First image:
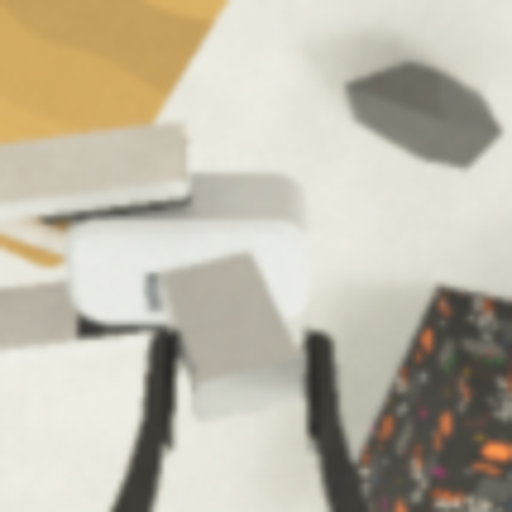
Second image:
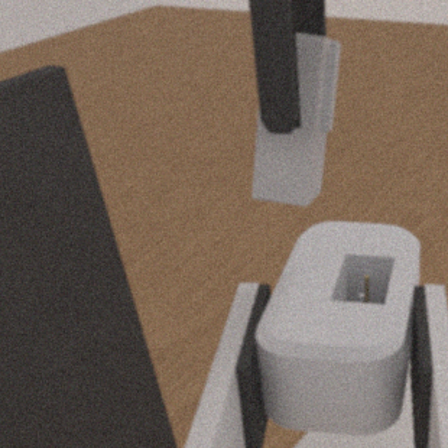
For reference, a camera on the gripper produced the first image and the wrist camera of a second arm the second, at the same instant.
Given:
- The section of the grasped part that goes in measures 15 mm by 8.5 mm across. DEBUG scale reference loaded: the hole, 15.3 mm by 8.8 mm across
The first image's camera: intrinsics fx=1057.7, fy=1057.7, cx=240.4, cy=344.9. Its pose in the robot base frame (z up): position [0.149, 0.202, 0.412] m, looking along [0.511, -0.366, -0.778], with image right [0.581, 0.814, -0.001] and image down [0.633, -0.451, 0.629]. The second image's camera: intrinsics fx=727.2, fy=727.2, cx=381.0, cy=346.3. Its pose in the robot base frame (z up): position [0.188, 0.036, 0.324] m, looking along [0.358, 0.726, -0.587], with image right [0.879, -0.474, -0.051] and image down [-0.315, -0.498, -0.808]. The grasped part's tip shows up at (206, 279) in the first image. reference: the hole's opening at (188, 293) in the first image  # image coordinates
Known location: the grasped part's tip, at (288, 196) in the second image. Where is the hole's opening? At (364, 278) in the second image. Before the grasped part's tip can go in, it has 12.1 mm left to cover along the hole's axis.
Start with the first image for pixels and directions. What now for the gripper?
Swing the grasped part's back end 18 degrees left and 4 degrees towards the camera, pivoting on its leading end. Roll it 3 degrees clockwise, as seen from its back end. Shift the grasped part 2.9 mm left and 13.1 mm away from the camera. Then push it straight in.
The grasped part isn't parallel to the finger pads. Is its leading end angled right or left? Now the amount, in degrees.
Left, 17 degrees
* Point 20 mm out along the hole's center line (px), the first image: (183, 372)
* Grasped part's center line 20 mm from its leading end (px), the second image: (299, 65)
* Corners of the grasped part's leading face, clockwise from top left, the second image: (252, 199), (271, 186), (320, 193), (307, 206)
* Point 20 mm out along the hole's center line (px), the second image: (363, 163)
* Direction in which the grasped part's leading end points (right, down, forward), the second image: [-0.13, 0.93, 0.34]
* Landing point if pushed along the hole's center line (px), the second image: (293, 261)
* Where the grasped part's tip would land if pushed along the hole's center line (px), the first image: (207, 233)
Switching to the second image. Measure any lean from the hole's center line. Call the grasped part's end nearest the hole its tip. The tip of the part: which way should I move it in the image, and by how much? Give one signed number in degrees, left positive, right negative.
-8°
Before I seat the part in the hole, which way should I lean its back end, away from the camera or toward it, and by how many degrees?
Toward the camera, by 16 degrees.
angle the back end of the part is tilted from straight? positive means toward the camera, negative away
-16°
